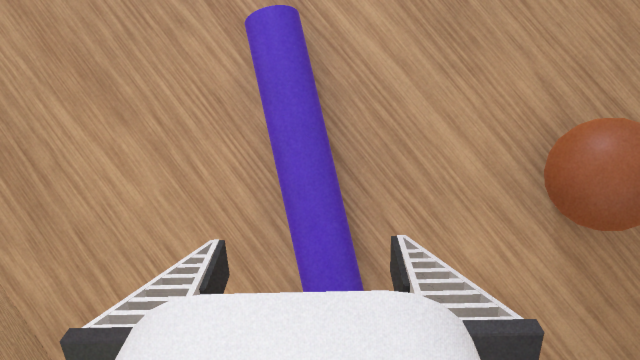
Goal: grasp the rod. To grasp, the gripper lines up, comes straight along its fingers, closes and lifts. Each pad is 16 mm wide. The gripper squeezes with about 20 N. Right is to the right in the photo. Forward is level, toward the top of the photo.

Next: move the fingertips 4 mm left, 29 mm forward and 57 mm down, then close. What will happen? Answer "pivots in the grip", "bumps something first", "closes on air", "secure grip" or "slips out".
closes on air

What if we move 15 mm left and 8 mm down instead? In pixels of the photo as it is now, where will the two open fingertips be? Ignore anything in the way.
(194, 256) and (349, 252)

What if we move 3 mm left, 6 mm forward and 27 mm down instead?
(236, 240) and (375, 237)
